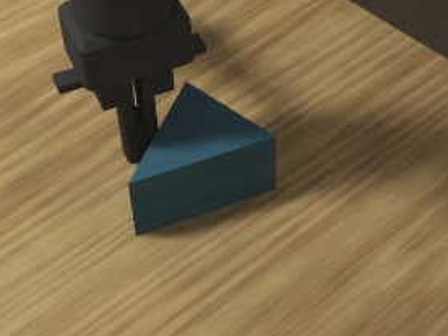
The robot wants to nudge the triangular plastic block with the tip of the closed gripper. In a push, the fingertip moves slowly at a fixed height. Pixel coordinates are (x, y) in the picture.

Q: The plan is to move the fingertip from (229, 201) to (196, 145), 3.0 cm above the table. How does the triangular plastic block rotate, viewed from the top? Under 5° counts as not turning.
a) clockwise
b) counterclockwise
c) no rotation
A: c

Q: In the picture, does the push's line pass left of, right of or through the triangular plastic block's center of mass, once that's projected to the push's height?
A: Through it

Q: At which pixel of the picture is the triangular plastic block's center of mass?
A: (199, 159)

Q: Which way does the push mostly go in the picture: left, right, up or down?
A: up
